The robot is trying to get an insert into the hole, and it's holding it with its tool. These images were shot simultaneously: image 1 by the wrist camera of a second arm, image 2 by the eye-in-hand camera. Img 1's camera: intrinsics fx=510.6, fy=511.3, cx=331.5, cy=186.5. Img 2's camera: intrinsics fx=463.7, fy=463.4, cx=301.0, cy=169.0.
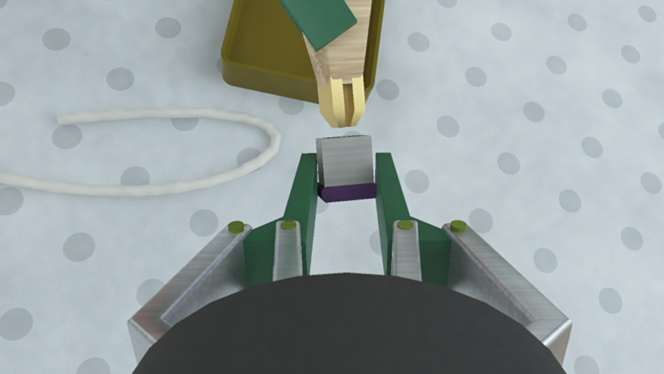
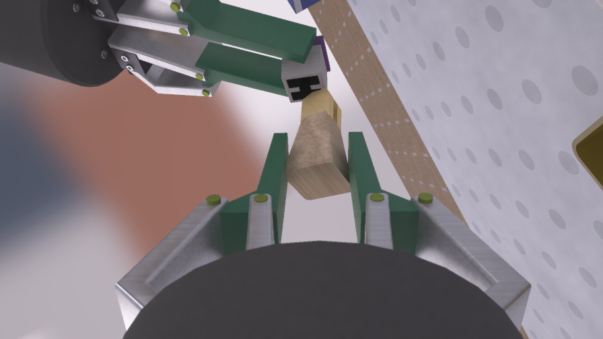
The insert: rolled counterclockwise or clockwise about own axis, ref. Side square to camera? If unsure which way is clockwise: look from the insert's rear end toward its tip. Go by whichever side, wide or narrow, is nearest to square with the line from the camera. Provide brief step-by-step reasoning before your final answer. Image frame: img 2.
Across its tip, its midline runs from [315, 97] to [329, 92]
Square to the camera, that would run from [314, 94] to [330, 95]
So it's rolled about 27° counterclockwise
Final answer: counterclockwise
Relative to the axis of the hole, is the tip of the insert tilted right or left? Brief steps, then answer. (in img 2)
Tip at [322, 95]
30 mm back along its center line: [320, 145]
If it were straight, that would be at [323, 146]
The difference has a component of 3.3 px left
At about 2.26 px/mm, that's 3.3 / 2.26 = 1.5 mm
Its rear end leans asin(1.5 / 30) = 3° that way, so its tip points right
Final answer: right
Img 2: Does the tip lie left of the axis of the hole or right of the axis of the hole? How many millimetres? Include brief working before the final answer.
Tip at [322, 95], hole at [305, 88]
Gap along the axis ≈ 3.7 mm
Pushed straight in, it lands at [322, 89]
Its miss has a component of 17.3 px right
Scale that way ≈ 2.07 px/mm
Offset = 17.3 / 2.07 = 8.4 mm
Final answer: right, 8.4 mm
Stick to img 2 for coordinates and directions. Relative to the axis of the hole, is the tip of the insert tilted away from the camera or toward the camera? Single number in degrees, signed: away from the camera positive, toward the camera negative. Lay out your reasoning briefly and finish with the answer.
Tip at [322, 95]
30 mm back along its center line: [320, 145]
If it were straight, that would be at [323, 146]
The difference has a component of 0.8 px toward the camera
At about 1.29 px/mm, that's 0.8 / 1.29 = 0.6 mm
Its rear end leans asin(0.6 / 30) = 1° that way, so its tip points away from the camera
Final answer: 1
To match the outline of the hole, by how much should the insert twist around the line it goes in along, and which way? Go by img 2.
Clockwise, 15°.
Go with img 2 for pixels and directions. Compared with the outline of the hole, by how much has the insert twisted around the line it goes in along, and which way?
Anticlockwise, 15°.
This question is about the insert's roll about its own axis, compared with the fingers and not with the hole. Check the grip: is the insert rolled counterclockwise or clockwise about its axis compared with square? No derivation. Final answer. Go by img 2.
counterclockwise
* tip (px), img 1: [343, 127]
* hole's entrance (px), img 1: [342, 136]
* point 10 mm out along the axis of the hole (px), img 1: [340, 111]
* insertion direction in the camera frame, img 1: [0.07, 0.99, 0.12]
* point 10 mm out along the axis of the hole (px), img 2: [305, 104]
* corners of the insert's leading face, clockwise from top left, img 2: [312, 92], [326, 87], [332, 97], [318, 101]
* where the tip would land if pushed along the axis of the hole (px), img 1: [344, 136]
